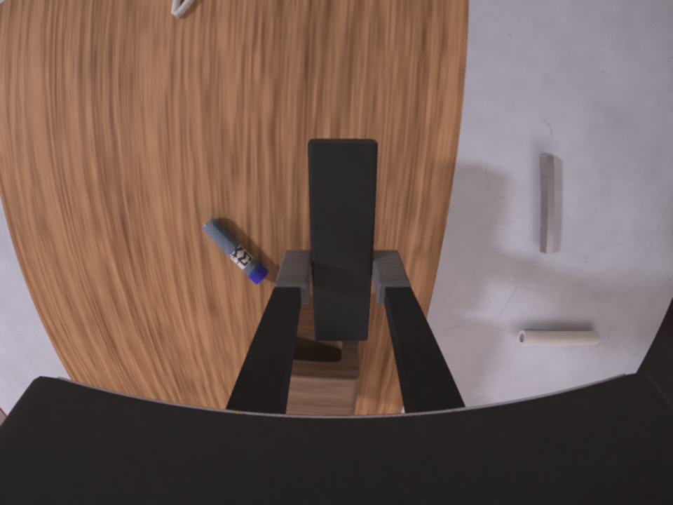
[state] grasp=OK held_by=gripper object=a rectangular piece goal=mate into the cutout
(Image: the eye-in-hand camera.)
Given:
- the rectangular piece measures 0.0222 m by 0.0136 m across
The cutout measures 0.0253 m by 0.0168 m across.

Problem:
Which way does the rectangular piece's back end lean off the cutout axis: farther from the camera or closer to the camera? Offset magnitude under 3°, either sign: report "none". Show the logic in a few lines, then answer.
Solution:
If it were straight, the rectangular piece would be seen about 51° from end-on
It's seen about 50° from end-on
Its back end leans 51 - 50 = 1° closer to the camera, so its tip points farther from the camera
Answer: none
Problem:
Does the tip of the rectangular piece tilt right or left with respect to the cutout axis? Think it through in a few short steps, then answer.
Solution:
Tip at (341, 330)
50 mm back along its center line: (342, 220)
If it were straight, that would be at (346, 220)
The difference has a component of 4.9 px left
At about 2.8 px/mm, that's 4.9 / 2.8 = 1.8 mm
Its back end leans asin(1.8 / 50) = 2° that way, so its tip points right
Answer: Right
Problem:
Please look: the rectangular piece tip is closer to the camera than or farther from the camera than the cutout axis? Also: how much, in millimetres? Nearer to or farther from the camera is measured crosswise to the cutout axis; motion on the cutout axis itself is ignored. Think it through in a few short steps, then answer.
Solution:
Tip at (341, 330), cutout at (311, 347)
Gap along the axis ≈ 3.8 mm
Pushed straight in, it lands at (340, 337)
Its miss has a component of 10.7 px farther from the camera
Scale that way ≈ 1.52 px/mm
Offset = 10.7 / 1.52 = 7.0 mm
Answer: Farther, 7.0 mm
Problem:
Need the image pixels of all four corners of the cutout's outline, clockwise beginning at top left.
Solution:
(285, 332), (342, 336), (341, 362), (278, 358)
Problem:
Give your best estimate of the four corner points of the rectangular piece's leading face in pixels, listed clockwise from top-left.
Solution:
(316, 320), (365, 320), (368, 340), (314, 340)
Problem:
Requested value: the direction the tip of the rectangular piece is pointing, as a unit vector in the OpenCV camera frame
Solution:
[0.00, 0.90, 0.44]
